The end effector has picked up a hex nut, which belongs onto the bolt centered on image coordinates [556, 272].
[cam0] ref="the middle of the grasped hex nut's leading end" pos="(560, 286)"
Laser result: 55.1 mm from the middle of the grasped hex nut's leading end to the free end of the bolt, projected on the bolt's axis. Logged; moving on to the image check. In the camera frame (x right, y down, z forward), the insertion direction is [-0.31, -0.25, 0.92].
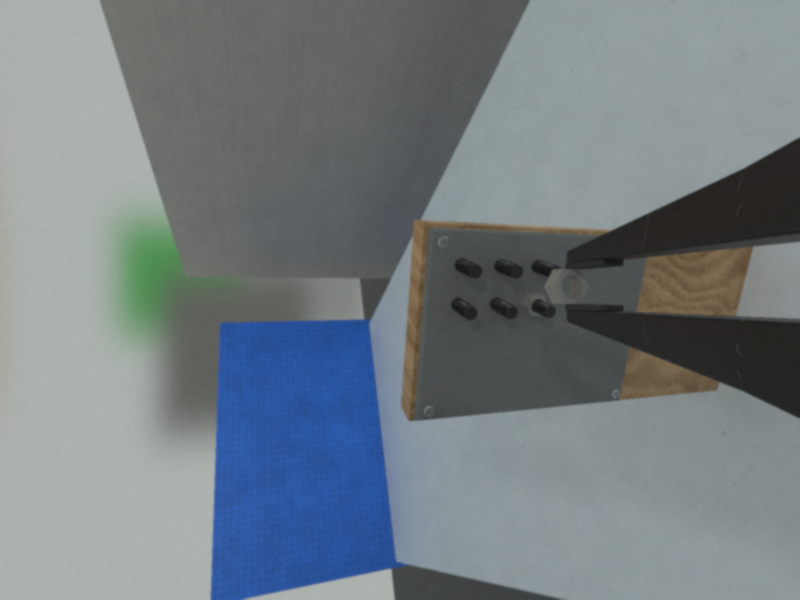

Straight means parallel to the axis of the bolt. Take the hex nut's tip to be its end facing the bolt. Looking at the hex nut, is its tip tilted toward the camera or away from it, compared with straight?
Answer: away

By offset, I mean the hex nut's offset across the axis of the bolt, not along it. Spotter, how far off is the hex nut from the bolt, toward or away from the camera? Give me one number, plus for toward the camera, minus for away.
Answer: +39 mm

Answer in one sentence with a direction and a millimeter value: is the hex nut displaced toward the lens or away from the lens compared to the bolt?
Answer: It is displaced 39 mm toward the lens.
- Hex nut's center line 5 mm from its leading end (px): (571, 286)
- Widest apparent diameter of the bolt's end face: 14 px
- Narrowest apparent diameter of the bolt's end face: 11 px
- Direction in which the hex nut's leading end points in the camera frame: [-0.28, 0.00, 0.96]
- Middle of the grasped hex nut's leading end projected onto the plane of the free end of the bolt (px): (476, 255)
